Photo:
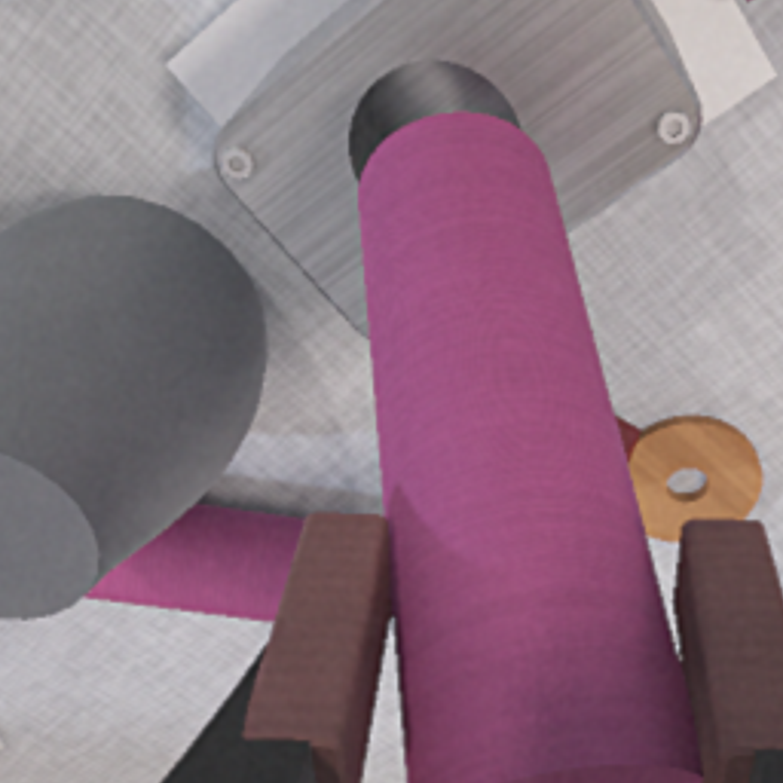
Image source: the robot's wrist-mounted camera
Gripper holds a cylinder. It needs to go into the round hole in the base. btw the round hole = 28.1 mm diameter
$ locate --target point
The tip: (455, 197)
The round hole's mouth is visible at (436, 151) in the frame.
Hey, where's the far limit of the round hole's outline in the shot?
(418, 232)

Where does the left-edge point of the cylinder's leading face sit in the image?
(358, 186)

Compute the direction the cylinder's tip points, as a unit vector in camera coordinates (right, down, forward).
[-0.14, -0.79, 0.59]

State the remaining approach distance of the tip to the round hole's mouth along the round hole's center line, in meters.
0.0205 m

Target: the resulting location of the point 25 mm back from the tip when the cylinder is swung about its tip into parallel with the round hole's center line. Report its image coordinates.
(441, 270)

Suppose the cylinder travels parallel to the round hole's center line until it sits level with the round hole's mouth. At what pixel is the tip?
(465, 151)

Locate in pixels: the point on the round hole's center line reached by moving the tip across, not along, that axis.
(423, 198)

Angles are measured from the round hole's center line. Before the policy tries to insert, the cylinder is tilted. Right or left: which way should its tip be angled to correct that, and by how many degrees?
Right, 14 degrees

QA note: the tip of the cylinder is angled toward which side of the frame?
Left

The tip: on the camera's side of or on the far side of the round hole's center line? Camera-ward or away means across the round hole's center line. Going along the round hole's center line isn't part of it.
Camera's side

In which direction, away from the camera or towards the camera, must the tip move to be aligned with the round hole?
Away

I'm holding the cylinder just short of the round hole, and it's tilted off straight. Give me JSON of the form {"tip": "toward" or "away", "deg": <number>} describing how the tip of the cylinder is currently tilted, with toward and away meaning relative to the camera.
{"tip": "toward", "deg": 15}

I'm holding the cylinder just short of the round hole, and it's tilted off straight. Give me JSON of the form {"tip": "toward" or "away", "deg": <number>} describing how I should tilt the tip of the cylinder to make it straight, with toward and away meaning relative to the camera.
{"tip": "away", "deg": 15}

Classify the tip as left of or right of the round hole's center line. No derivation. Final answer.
Right

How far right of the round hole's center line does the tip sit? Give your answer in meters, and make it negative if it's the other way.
+0.0044
